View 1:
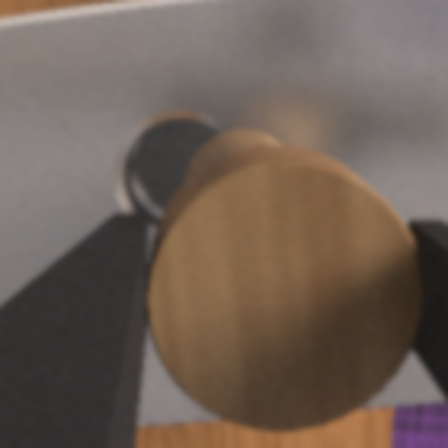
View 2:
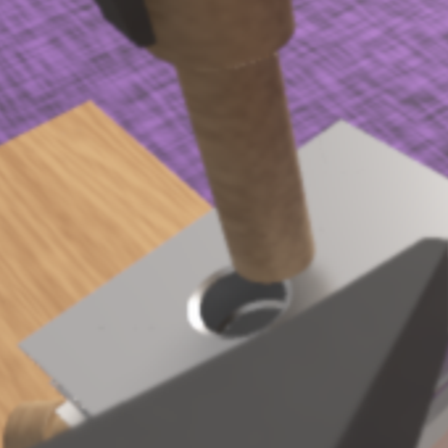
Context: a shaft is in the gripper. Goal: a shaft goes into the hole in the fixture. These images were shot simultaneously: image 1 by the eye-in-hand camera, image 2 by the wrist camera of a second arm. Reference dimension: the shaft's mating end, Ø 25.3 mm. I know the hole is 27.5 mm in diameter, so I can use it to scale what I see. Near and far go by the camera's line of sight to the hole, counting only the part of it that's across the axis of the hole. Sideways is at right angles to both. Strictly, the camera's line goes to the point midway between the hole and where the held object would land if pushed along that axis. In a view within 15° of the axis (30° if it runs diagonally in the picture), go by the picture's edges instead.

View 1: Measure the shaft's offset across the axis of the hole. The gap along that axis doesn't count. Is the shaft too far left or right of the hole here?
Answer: right

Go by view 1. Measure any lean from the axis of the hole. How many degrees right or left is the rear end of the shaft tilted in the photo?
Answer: 6° right.

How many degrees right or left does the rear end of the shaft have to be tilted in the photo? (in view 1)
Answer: 6° left.

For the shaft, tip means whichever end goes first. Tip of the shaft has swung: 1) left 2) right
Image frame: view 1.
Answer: 1
